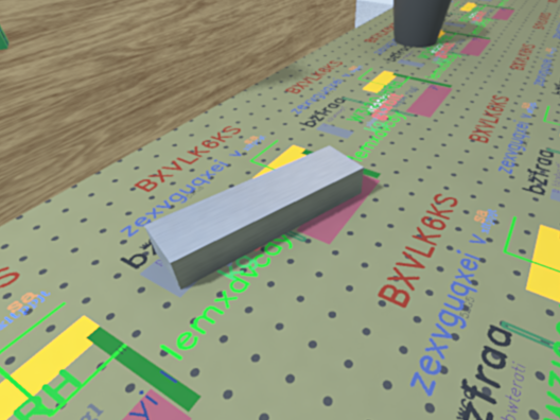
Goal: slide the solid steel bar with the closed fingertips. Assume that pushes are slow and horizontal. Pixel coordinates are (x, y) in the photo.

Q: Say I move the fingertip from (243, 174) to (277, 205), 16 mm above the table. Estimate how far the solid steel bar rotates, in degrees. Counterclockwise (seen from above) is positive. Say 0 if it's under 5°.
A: -10
